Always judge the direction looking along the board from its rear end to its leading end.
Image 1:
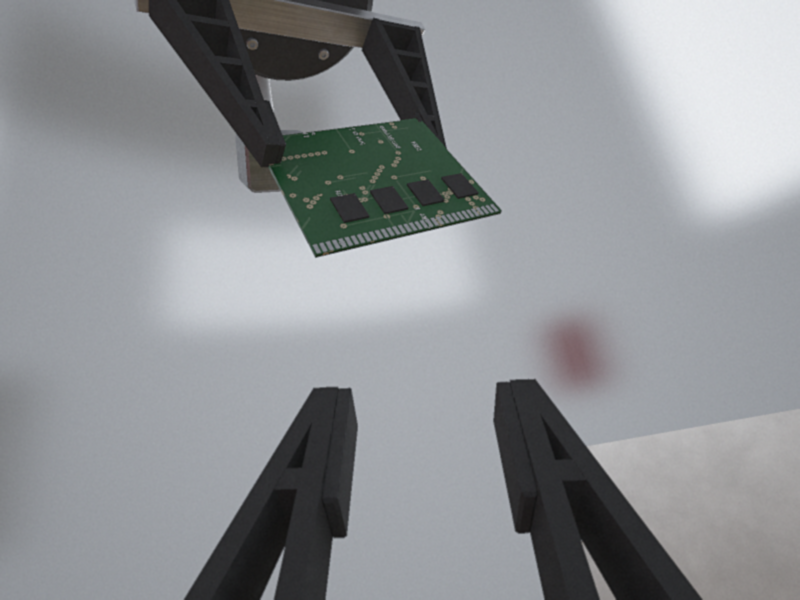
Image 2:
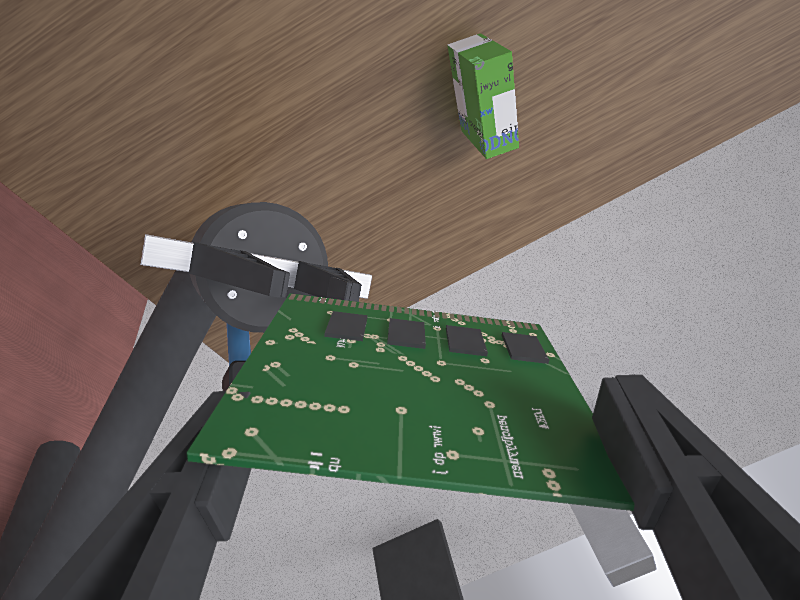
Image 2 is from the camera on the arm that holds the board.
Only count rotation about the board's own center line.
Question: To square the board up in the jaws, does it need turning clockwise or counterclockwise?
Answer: Counterclockwise
